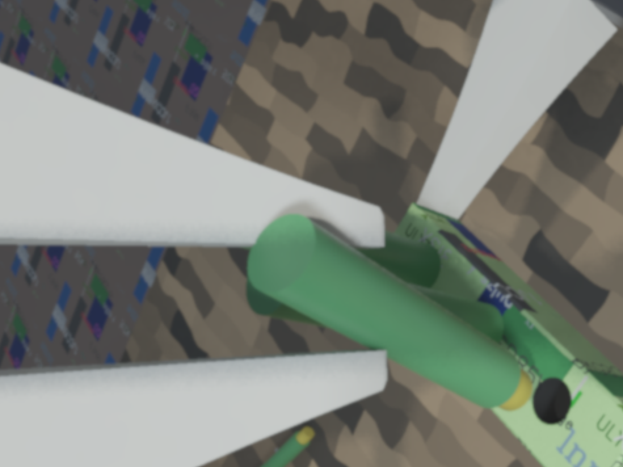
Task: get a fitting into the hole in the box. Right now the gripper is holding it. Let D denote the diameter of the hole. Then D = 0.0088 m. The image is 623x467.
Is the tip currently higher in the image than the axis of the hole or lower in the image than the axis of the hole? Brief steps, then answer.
Tip at x=513, y=390, hole at x=551, y=401
Gap along the axis ≈ 12.5 mm
Pushed straight in, it lands at x=553, y=395
Its miss has a component of 5.2 px toward the top of the picture
Scale that way ≈ 5.37 px/mm
Offset = 5.2 / 5.37 = 1.0 mm
Answer: Higher
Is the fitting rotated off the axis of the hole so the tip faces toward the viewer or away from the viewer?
Away
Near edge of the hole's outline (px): x=571, y=403
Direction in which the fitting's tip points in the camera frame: [0.46, 0.38, 0.80]
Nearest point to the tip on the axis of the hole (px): x=512, y=395
